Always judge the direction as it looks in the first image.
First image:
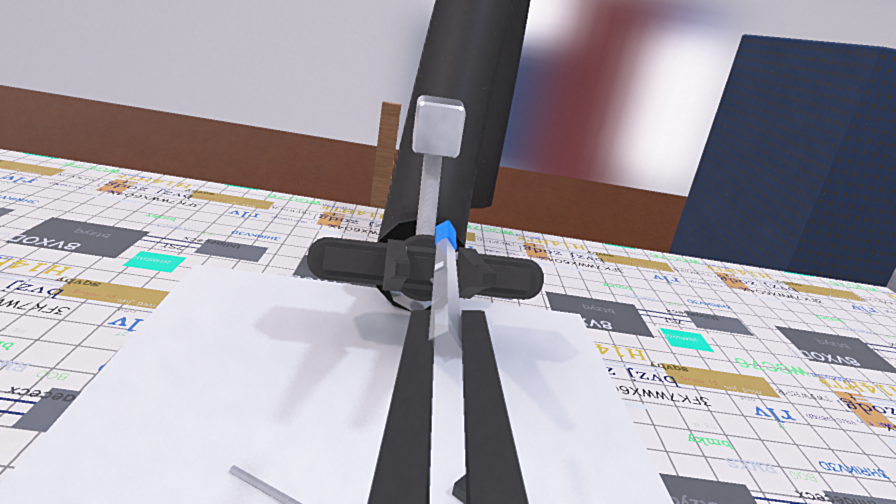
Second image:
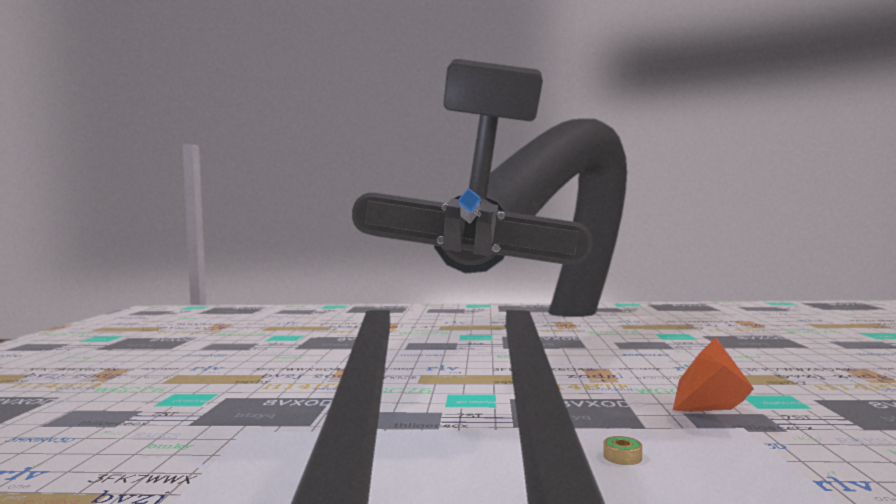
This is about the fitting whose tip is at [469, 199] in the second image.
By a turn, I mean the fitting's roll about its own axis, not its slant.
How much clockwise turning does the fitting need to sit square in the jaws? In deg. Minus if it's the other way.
30
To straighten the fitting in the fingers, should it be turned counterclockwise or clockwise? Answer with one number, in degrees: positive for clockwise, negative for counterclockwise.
30
